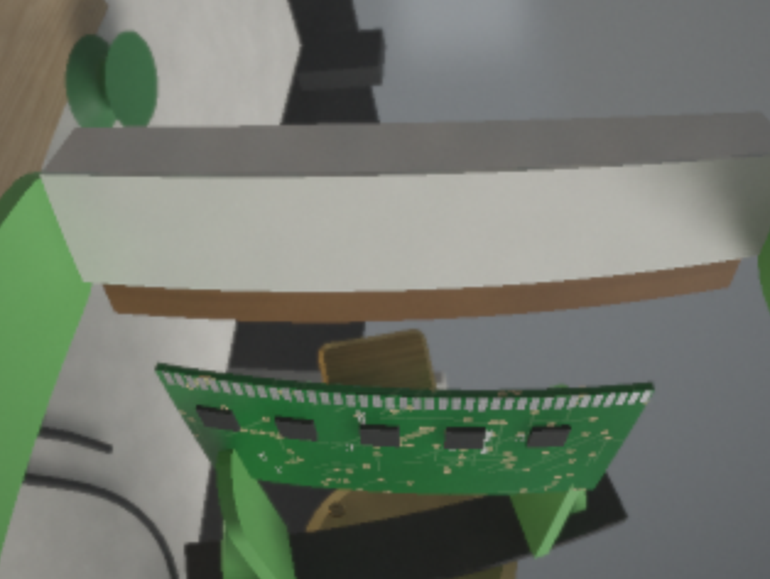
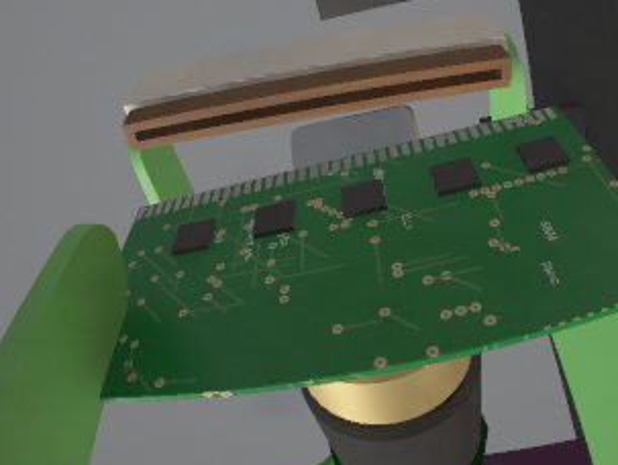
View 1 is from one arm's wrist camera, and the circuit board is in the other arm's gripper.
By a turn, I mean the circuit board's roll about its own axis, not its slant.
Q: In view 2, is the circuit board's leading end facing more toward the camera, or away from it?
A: Away
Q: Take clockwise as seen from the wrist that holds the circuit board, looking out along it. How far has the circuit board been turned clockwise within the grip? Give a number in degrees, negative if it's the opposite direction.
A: -16.3
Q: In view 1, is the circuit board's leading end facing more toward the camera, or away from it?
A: Toward
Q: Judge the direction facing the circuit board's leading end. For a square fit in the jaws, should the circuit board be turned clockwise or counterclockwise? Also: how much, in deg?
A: 16.3° counterclockwise
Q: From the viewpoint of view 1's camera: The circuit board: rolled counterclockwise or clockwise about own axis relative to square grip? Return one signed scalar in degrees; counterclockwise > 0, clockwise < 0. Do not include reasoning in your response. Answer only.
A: -16.3
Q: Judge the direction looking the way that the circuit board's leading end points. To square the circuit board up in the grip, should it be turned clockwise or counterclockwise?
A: Clockwise
